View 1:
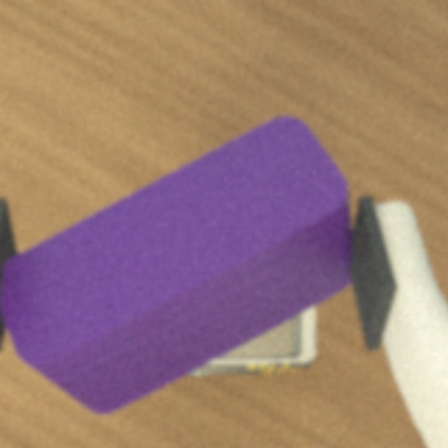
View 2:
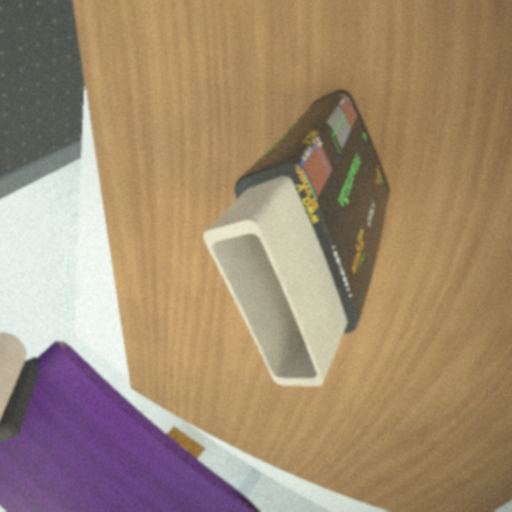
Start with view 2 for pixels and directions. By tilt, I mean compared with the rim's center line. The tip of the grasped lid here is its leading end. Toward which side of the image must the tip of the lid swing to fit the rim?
Left
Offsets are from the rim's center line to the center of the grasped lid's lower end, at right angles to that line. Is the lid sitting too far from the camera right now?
Yes
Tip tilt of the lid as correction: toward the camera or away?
As correction, the tip should be tilted 23° away from the camera.
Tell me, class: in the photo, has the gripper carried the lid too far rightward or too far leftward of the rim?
It has carried it too far leftward.
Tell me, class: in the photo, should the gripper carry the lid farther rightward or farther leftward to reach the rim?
It should carry it farther rightward.
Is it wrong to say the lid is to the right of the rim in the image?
Yes
